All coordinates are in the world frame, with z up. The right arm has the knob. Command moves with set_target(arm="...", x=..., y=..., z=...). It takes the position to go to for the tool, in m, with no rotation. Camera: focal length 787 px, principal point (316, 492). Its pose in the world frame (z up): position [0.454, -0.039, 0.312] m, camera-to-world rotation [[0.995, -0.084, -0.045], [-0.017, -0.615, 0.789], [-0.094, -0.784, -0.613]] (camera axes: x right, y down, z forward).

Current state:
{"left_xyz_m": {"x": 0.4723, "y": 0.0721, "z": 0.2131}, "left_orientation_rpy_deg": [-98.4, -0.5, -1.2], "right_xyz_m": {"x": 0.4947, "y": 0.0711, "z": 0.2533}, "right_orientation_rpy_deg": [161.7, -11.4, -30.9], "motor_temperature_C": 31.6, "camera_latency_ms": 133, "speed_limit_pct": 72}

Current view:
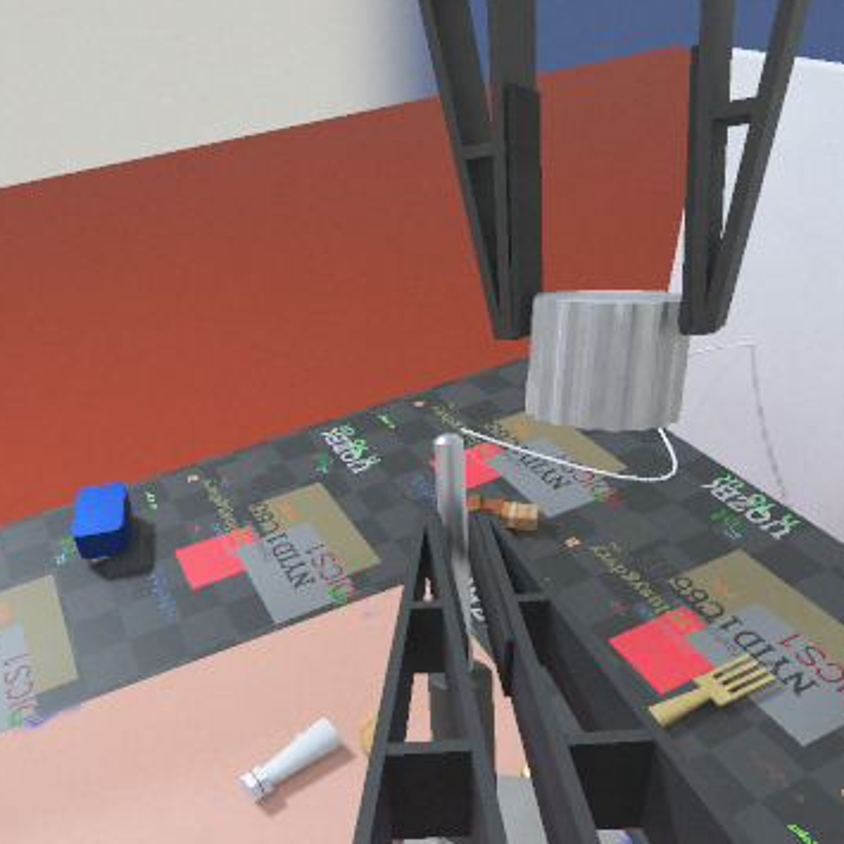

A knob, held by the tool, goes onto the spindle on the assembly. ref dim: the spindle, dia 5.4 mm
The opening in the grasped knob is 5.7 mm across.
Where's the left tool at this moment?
{"x": 0.4723, "y": 0.0721, "z": 0.2131}
